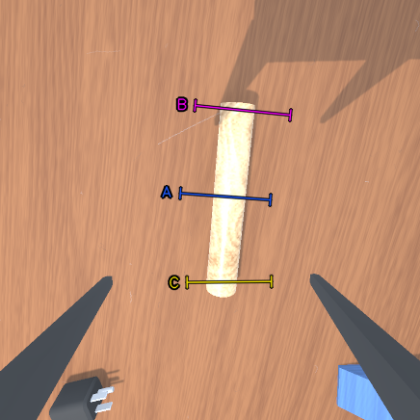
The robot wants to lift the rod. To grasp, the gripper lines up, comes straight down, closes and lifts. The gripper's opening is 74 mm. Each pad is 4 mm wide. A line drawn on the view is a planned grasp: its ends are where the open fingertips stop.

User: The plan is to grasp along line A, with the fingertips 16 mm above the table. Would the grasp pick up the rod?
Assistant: Yes
